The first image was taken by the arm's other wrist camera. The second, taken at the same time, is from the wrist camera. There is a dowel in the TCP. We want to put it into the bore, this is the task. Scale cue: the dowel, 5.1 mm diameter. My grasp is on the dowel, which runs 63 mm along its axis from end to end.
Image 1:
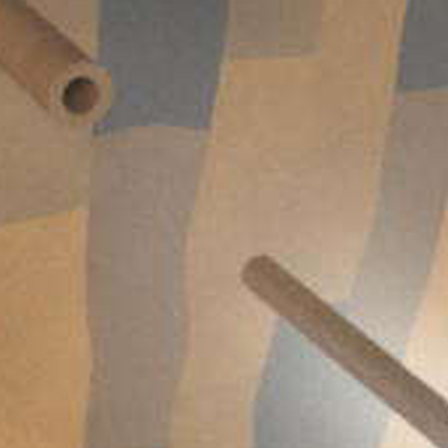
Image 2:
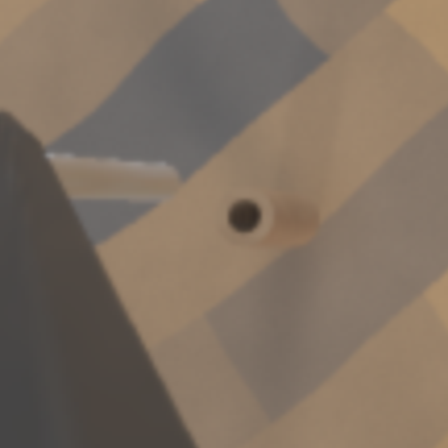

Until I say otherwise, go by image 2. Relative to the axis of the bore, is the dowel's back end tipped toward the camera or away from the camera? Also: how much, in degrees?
away, 2°
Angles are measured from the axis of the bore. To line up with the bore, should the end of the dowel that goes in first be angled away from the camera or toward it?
away
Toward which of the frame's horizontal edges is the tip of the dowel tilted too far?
Toward the top edge
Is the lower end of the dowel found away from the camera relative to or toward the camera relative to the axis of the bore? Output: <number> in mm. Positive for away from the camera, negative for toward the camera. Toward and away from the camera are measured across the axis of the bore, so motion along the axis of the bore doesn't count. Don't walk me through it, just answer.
-1.5
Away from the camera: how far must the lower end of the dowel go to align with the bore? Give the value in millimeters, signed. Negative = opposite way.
1.5
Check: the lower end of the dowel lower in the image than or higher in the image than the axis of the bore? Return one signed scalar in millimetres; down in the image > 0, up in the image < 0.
-3.6
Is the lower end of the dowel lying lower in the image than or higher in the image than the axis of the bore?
higher
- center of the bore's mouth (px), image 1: [81, 95]
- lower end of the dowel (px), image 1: [257, 271]
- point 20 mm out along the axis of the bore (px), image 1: [157, 164]
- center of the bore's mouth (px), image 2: [244, 216]
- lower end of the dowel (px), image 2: [163, 182]
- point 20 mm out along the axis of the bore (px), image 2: [203, 212]
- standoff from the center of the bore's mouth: 42.3 mm
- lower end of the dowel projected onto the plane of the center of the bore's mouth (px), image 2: [256, 195]
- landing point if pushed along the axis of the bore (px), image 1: [89, 118]
